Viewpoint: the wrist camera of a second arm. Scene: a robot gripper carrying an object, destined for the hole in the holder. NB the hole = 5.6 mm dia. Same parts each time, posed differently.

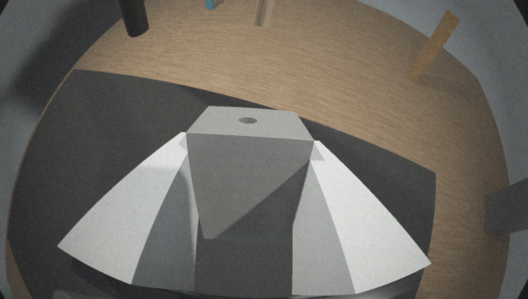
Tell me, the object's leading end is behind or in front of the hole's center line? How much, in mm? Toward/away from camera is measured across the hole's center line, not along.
in front, 2 mm
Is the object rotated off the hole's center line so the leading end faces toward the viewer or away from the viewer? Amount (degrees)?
away, 15 deg
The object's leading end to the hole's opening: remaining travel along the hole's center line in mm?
27 mm

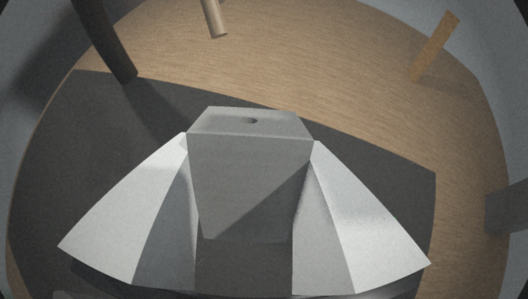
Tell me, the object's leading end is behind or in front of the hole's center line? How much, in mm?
in front, 3 mm
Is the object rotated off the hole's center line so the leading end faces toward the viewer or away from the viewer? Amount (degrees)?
toward, 4 deg
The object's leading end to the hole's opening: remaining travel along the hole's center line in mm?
24 mm

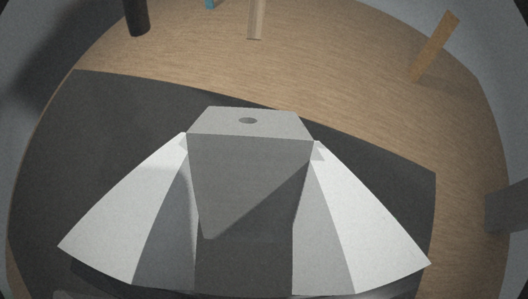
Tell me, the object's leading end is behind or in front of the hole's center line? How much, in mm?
0 mm
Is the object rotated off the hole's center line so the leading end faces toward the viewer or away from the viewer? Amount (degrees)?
0 deg
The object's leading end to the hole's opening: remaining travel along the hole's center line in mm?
23 mm

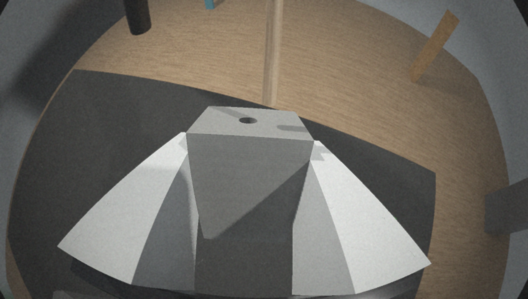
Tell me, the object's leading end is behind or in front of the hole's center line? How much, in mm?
in front, 3 mm
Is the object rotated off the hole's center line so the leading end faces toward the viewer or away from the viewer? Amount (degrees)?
toward, 3 deg
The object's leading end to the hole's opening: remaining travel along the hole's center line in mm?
6 mm

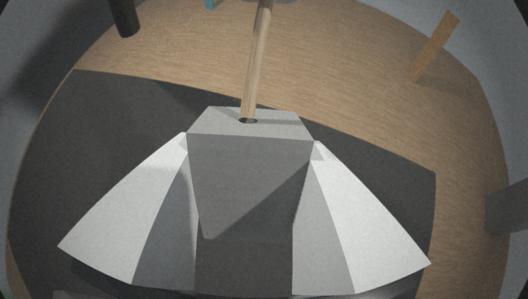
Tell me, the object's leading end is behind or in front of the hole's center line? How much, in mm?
0 mm
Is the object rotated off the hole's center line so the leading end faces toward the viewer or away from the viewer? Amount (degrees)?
toward, 9 deg
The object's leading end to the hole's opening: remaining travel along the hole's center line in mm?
1 mm

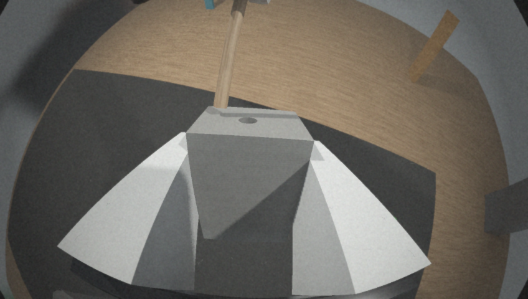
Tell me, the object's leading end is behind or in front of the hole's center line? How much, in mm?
behind, 5 mm
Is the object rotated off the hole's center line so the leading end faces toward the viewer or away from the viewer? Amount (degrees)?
toward, 9 deg
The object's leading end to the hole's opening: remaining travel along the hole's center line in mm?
2 mm

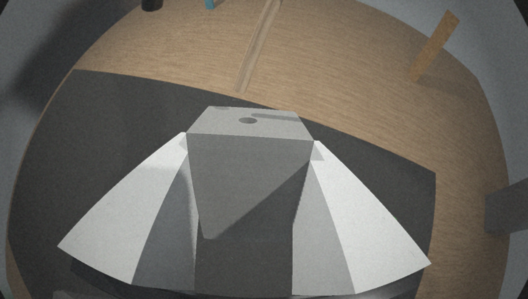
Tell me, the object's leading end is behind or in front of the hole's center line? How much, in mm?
behind, 6 mm
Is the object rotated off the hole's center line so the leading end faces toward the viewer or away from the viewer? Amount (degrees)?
away, 3 deg
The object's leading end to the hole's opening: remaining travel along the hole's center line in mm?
8 mm
